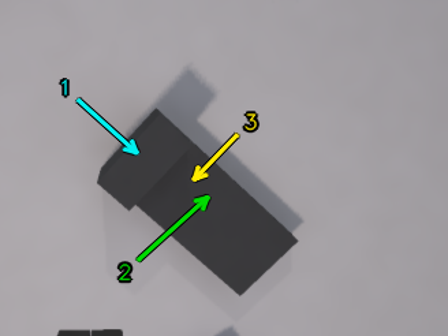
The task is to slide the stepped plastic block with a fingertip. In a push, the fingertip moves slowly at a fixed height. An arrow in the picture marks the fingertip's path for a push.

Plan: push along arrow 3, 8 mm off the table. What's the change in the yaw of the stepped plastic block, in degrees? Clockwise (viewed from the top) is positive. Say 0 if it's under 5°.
0
